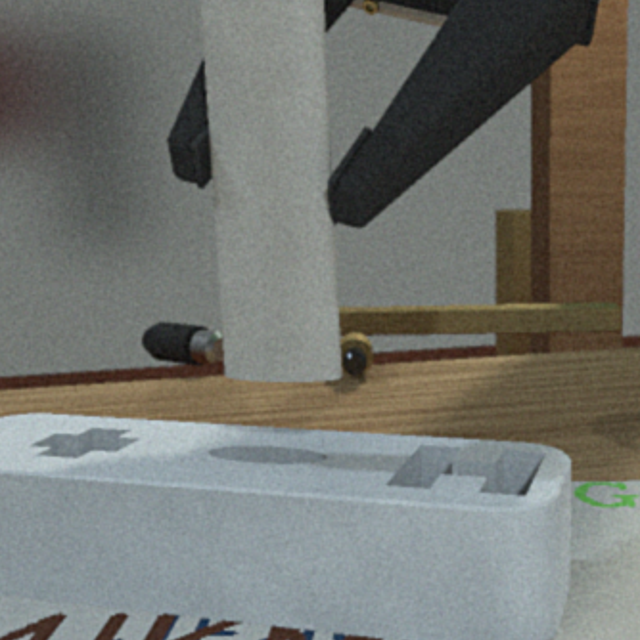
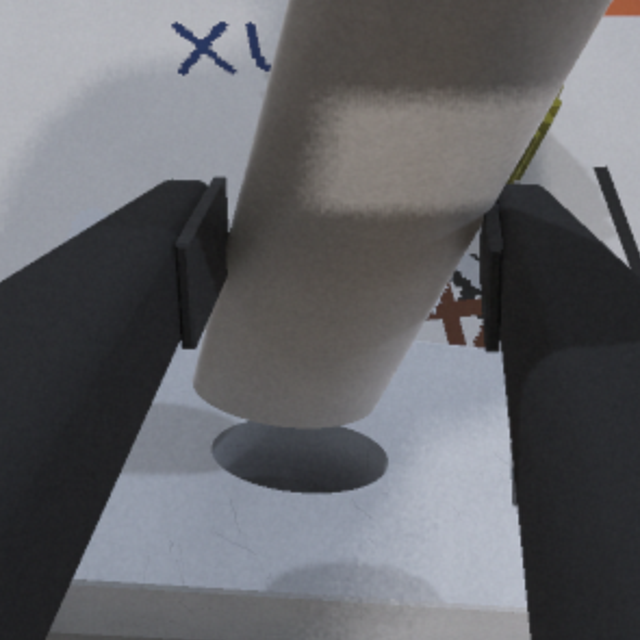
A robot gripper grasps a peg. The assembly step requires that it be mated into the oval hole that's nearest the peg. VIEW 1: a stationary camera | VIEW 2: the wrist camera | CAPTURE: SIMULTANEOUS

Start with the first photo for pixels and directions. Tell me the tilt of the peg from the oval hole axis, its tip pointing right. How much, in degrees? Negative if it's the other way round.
1
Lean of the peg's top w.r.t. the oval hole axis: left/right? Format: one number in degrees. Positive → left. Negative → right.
1
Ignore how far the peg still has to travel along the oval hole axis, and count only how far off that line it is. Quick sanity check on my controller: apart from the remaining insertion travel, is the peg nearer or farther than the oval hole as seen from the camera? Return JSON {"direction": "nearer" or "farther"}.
{"direction": "nearer"}
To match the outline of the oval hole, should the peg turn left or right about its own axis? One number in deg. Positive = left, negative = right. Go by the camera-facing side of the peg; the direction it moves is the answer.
0
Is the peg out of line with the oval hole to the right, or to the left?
right
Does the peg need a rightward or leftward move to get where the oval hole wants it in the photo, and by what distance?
Leftward, 4.2 mm
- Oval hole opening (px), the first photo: (267, 454)
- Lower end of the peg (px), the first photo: (283, 376)
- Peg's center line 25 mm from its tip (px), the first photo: (276, 263)
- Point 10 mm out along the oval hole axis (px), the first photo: (265, 411)
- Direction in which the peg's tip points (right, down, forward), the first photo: [0.04, 0.99, 0.15]
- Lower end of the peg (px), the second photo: (286, 391)
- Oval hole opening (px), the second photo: (301, 455)
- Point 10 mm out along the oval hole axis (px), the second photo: (312, 431)
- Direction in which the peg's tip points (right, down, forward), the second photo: [-0.28, 0.57, 0.77]
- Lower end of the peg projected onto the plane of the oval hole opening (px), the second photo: (268, 440)
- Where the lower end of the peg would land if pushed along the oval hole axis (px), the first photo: (286, 458)
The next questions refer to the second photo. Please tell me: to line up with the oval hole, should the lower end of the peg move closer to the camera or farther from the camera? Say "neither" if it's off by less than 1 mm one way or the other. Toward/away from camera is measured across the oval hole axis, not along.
neither
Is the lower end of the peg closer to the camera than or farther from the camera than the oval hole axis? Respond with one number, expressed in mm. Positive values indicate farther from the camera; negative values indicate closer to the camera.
0.4
